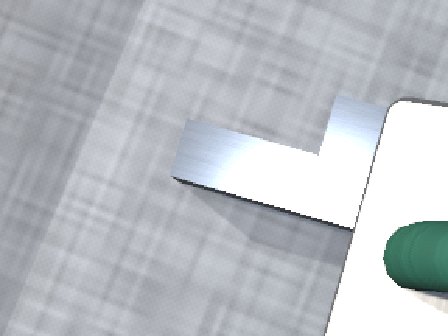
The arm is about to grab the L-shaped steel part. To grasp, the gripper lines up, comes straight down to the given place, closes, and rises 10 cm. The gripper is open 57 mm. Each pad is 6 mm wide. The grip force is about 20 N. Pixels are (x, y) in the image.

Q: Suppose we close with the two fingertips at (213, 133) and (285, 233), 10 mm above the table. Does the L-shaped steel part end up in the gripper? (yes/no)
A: no
